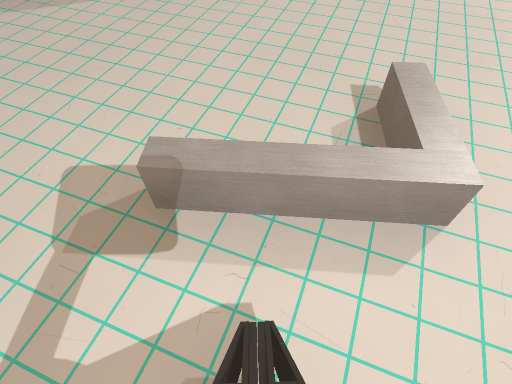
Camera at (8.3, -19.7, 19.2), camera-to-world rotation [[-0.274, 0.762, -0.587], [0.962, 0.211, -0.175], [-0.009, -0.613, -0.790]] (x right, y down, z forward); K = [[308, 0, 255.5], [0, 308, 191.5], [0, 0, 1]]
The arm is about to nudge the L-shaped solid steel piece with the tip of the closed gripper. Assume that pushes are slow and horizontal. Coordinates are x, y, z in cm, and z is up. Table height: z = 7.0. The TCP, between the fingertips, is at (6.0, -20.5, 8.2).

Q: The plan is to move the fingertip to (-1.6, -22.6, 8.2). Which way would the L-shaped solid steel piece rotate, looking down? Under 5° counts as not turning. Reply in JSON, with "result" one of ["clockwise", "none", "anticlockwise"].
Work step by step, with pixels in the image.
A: The push goes from (257, 337) to (257, 161).
In the image, it goes mostly up.
The center of mass is at (342, 160). Projected to the push's height, it's at (341, 164).
The push's line passes left of the center of mass.
Pushing up, left of the center of mass, turns it clockwise.
Answer: {"result": "clockwise"}
